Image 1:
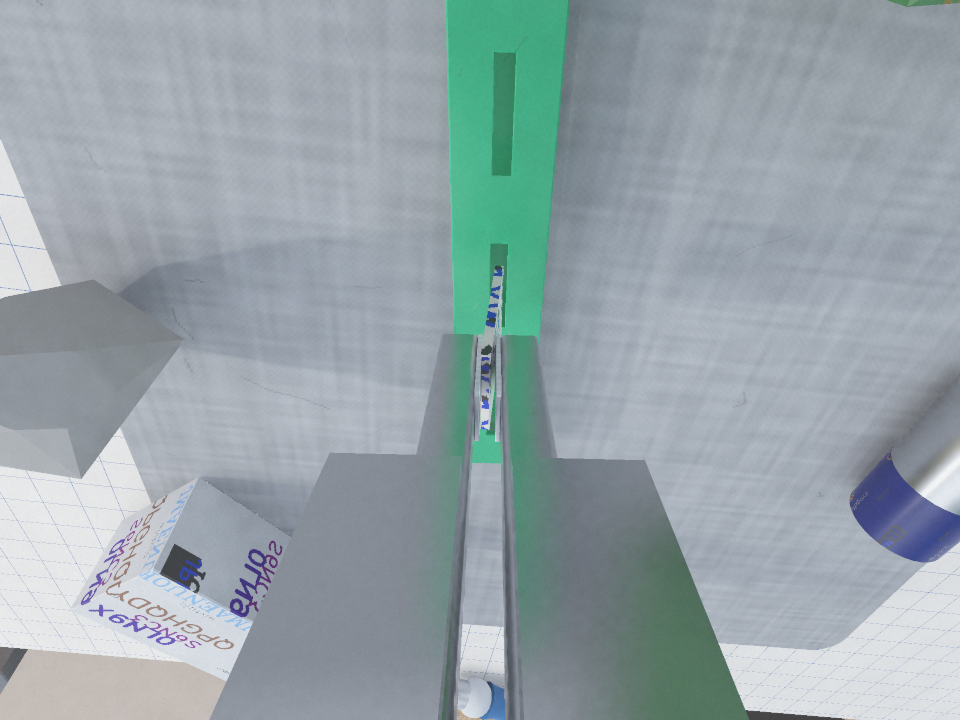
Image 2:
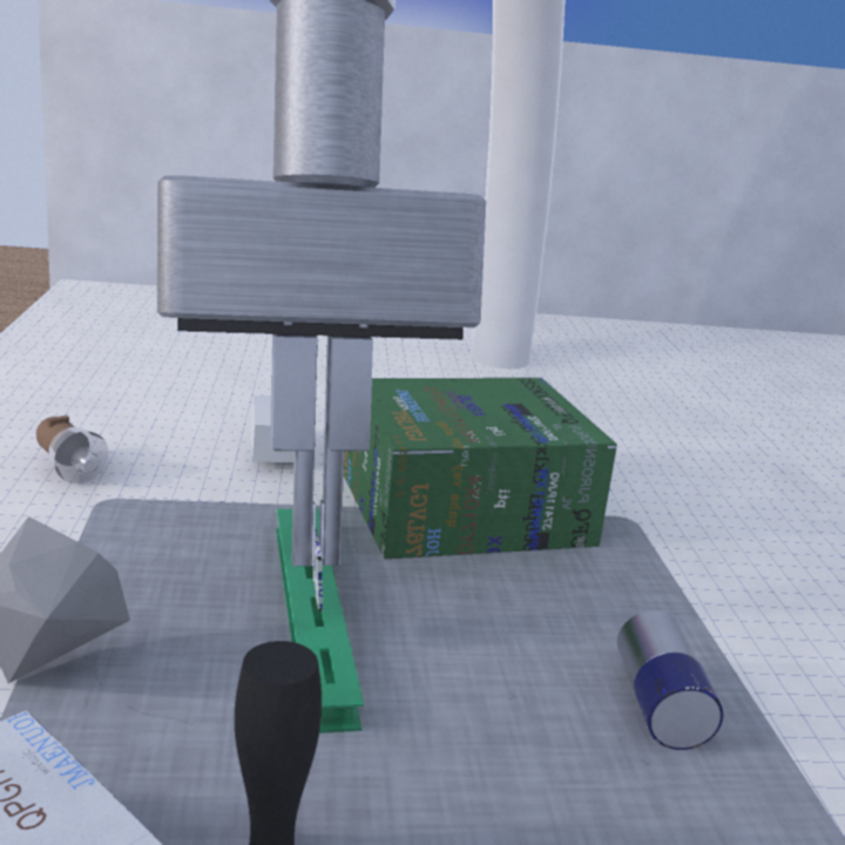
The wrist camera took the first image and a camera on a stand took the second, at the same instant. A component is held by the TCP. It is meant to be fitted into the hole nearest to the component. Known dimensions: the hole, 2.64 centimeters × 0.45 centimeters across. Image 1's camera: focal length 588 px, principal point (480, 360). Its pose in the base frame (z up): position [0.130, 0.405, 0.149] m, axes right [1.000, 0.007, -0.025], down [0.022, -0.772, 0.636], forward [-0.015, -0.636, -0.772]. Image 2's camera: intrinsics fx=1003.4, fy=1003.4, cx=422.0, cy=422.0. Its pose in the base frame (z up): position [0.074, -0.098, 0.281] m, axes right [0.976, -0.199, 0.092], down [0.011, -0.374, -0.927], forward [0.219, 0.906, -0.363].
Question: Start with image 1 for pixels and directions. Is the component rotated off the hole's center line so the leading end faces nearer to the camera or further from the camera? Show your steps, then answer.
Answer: Leading end at (498, 303)
30 mm back along its center line: (486, 388)
If it were straight, that would be at (498, 380)
The difference has a component of 8.7 px further from the camera
At about 3.38 px/mm, that's 8.7 / 3.38 = 2.6 mm
Its tail end leans asin(2.6 / 30) = 5° that way, so its leading end points nearer to the camera
So: nearer

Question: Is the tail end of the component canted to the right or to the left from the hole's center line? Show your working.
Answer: Leading end at (498, 303)
30 mm back along its center line: (486, 388)
If it were straight, that would be at (498, 380)
The difference has a component of 12.1 px to the left
At about 4.54 px/mm, that's 12.1 / 4.54 = 2.7 mm
Its tail end leans asin(2.7 / 30) = 5° that way, so its leading end points to the right
So: left

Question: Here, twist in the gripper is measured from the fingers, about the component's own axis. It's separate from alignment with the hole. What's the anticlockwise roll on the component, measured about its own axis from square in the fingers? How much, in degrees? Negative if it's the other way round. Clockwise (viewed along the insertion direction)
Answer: 0

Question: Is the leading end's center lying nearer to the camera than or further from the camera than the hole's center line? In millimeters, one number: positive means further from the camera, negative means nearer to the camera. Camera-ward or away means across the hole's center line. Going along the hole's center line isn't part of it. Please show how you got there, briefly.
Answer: Image 1: leading end at (498, 303), hole at (498, 288)
Image 2: leading end at (318, 595), hole at (317, 611)
Let g be the gap along the axis, d the offset away from image 1's camera, and s the offset to the right in image 1
s ≈ 0.0 mm
In image 1 it looks 4.0 mm out along the axis: 0.54 g + 0.84 d = 4.0
In image 2 it looks 7.4 mm out along the axis: 0.85 g - 0.53 d + 0.09 s = 7.4
Solving: g = 8.3 mm, d = -0.6 mm
So: -0.6
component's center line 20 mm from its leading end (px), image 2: (317, 561)
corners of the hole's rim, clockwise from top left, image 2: (310, 597), (319, 596), (325, 626), (315, 626)
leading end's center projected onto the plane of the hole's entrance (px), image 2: (317, 610)
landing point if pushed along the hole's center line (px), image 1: (498, 286)
